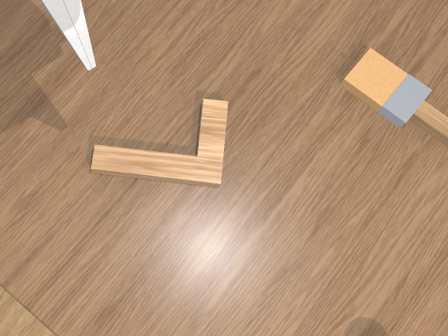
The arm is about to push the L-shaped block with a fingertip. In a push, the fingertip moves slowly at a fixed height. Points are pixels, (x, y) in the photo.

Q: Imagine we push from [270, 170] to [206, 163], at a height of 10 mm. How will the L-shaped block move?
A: It slides along with almost no turn.
